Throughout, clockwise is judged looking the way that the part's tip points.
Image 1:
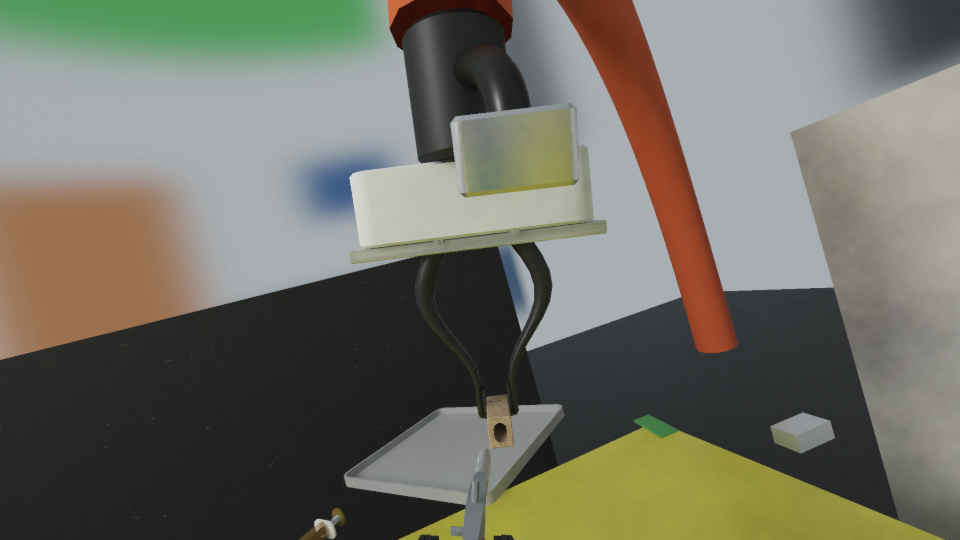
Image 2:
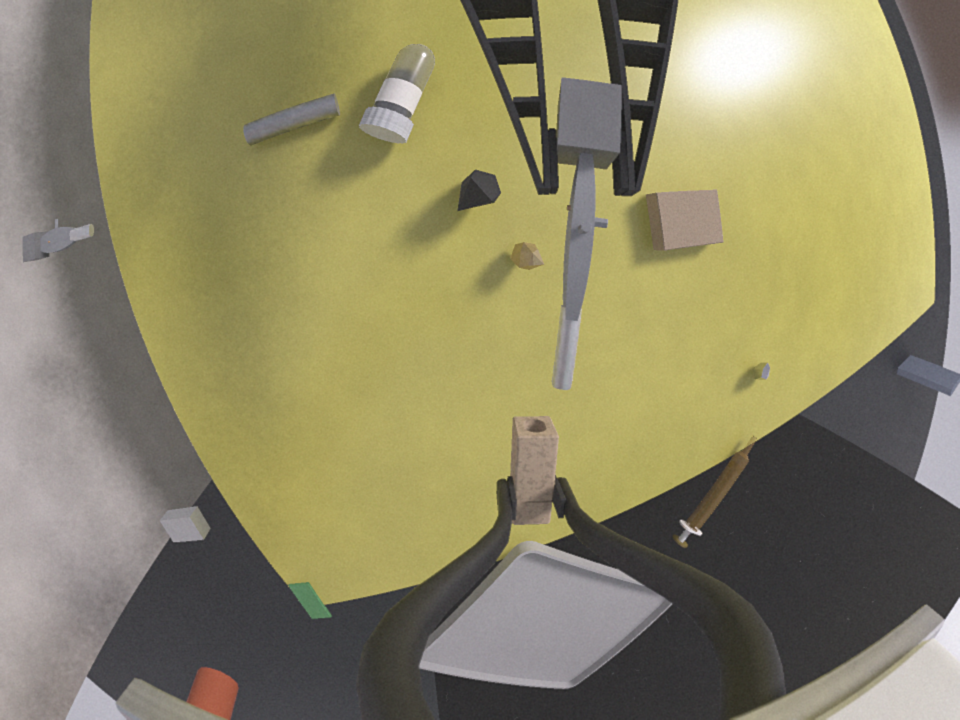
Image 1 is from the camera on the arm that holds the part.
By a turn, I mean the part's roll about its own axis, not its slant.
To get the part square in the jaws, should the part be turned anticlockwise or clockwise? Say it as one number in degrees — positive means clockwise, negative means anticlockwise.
0
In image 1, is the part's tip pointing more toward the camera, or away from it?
Away
